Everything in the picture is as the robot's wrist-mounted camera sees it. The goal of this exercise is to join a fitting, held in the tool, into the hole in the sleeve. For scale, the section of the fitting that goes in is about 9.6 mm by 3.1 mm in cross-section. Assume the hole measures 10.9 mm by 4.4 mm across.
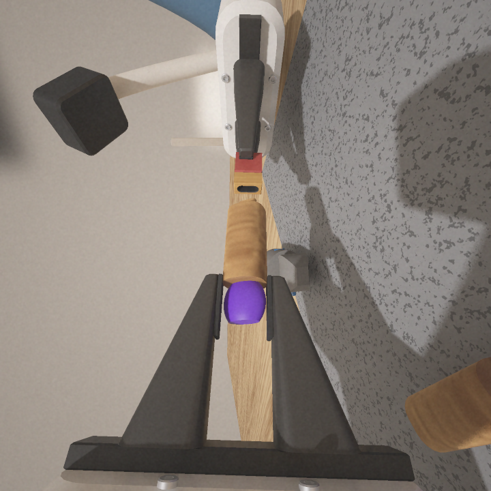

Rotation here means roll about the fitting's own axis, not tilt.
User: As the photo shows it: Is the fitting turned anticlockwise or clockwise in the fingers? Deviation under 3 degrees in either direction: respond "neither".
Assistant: Anticlockwise

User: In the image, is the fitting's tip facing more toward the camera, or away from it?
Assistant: Away

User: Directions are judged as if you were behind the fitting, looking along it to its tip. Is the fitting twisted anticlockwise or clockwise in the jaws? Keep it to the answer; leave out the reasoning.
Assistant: Anticlockwise

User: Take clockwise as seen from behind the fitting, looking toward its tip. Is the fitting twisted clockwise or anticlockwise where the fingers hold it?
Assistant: Anticlockwise

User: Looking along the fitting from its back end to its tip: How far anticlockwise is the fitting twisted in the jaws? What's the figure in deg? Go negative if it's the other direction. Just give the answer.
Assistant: 25
